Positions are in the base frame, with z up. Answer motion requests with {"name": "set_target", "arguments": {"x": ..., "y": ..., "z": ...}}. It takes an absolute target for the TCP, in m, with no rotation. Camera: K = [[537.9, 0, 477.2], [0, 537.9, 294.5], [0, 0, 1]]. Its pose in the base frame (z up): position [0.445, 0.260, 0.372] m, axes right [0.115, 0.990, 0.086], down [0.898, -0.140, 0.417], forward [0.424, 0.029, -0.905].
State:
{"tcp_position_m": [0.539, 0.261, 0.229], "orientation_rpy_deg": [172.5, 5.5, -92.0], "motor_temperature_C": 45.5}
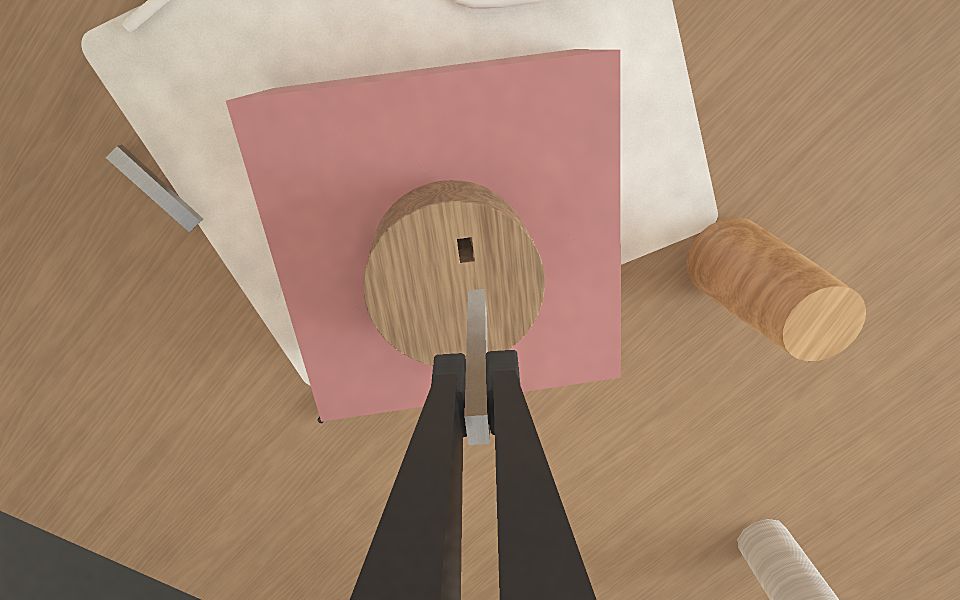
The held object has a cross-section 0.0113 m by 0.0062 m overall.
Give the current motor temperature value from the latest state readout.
45.5 C
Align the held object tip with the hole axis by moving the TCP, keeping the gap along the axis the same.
{"name": "set_target", "arguments": {"x": 0.539, "y": 0.260, "z": 0.229}}
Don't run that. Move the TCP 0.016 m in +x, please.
{"name": "set_target", "arguments": {"x": 0.555, "y": 0.261, "z": 0.229}}
